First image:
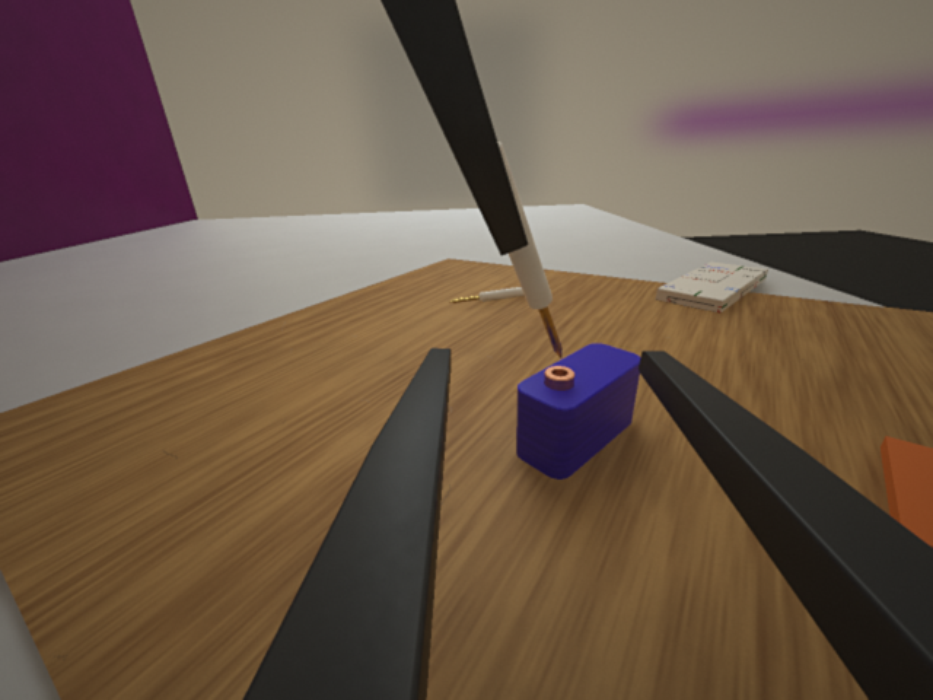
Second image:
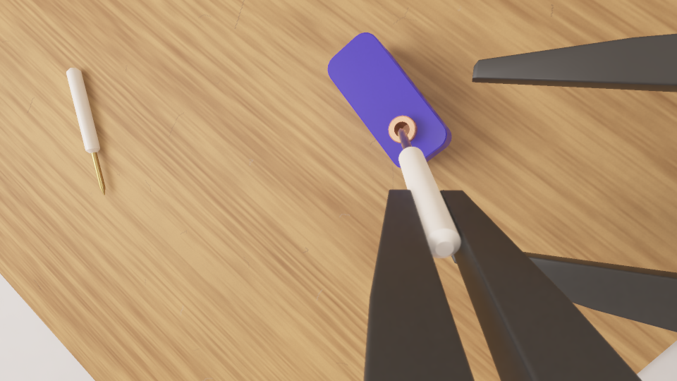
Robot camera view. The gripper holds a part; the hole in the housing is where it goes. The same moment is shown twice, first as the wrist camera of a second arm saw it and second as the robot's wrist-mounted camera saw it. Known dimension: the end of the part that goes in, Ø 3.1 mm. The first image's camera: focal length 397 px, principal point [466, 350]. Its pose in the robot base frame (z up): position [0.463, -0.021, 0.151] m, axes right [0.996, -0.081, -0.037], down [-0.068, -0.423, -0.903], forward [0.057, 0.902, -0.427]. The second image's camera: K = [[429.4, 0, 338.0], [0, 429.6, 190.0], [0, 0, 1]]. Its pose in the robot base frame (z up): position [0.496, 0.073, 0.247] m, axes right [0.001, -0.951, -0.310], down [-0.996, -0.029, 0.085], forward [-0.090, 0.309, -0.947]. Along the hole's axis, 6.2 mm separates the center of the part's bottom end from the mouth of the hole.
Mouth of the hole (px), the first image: [559, 372]
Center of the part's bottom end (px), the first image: [561, 357]
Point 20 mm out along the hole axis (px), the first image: [563, 320]
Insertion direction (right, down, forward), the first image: [0.04, 0.90, 0.43]
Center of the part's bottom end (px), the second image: [400, 128]
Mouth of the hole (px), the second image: [401, 129]
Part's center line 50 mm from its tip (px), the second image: [423, 191]
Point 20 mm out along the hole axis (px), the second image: [391, 126]
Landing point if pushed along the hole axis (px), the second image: [403, 129]
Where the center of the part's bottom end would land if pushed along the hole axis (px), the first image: [559, 373]
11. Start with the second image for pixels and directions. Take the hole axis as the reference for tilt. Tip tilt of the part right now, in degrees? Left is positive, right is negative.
+16°
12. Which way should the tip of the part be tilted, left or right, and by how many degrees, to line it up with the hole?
Right, 16 degrees
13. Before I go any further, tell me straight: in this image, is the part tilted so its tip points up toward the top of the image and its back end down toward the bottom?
Yes
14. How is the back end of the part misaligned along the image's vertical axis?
Tilted down
